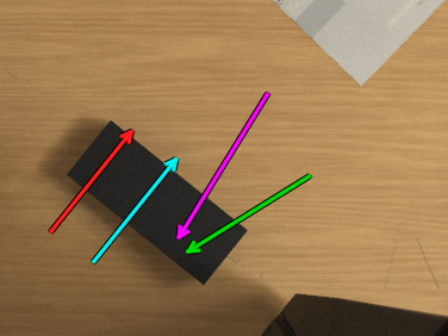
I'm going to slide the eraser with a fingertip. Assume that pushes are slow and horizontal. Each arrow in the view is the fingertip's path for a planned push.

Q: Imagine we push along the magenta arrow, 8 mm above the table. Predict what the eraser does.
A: It slides, and turns clockwise by about 40° (seen from above).
